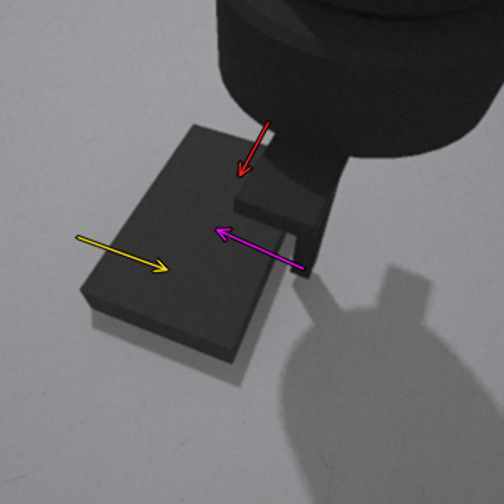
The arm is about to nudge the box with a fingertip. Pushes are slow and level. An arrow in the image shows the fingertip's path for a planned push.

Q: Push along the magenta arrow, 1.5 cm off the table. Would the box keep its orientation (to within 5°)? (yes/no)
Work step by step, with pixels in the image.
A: The push goes from [303, 268] to [217, 229].
In the image, it goes mostly left.
The center of mass is at [210, 228]. Projected to the push's height, it's at [209, 223].
The push's line passes through the center of mass.
Pushing left, through the center of mass, slides it with almost no turn.
Answer: yes
